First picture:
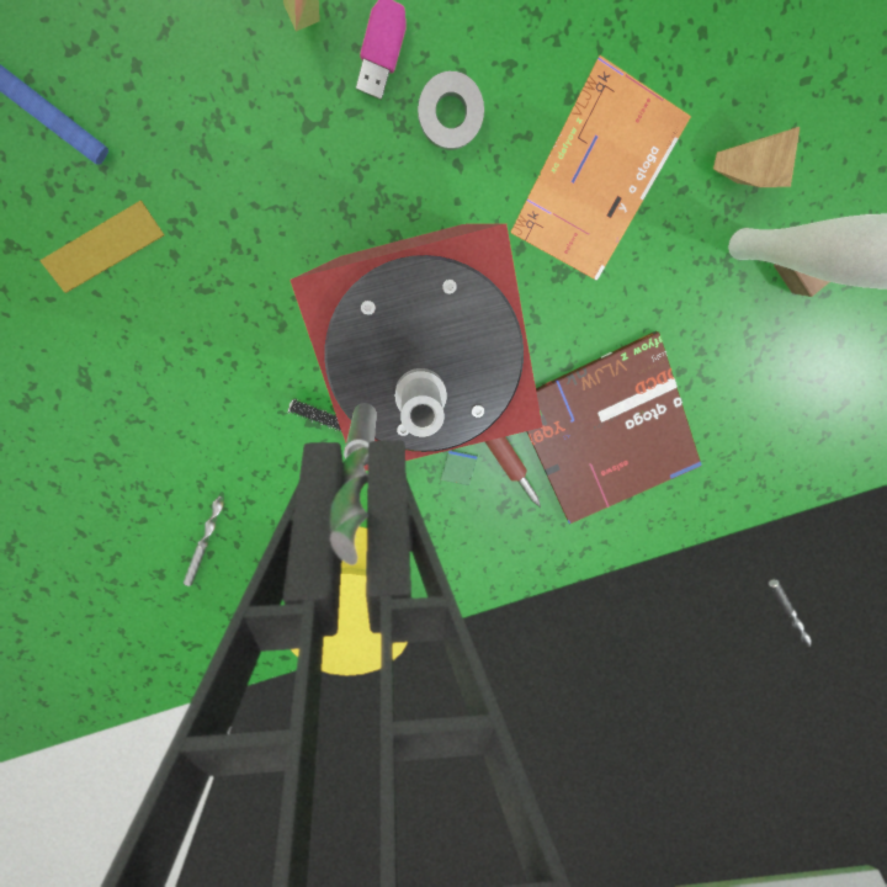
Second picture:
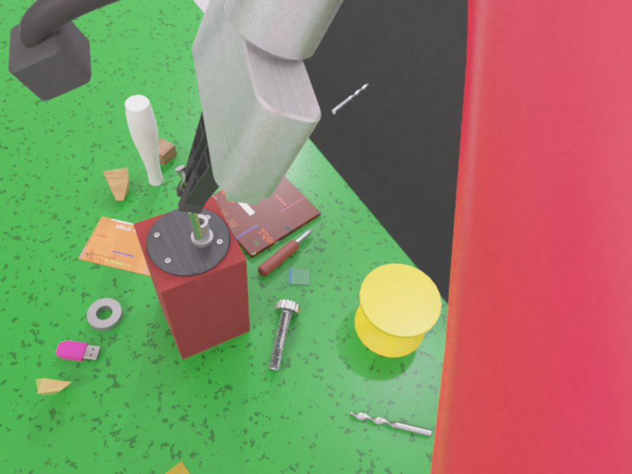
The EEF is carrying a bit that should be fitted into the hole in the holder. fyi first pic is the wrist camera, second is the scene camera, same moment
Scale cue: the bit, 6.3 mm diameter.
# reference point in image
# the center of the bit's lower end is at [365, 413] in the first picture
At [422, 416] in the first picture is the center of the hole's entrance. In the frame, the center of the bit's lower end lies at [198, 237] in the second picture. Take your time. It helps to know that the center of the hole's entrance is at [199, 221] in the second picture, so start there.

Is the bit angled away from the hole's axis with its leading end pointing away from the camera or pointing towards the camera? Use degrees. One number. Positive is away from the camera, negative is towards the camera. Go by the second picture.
-2
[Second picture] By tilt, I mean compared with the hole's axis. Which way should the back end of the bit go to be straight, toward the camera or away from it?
Toward the camera, by 2°.
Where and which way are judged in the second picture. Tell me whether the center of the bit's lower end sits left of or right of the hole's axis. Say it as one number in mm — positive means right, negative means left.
-2
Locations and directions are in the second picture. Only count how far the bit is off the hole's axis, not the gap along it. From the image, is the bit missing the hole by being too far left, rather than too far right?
Yes
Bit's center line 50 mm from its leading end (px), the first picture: [353, 488]
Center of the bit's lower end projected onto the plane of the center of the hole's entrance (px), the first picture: [365, 410]
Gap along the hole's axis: 3 mm
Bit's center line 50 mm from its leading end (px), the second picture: [186, 191]
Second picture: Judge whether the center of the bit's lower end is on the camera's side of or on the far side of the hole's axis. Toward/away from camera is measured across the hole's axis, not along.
Camera's side
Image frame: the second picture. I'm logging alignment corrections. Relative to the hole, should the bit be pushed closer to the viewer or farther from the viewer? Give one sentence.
It should be pushed farther from the viewer.
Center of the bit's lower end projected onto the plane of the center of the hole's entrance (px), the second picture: [199, 239]
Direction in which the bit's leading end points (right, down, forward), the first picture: [-0.10, -0.33, 0.94]
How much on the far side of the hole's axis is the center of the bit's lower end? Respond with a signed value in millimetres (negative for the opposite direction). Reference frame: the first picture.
-1
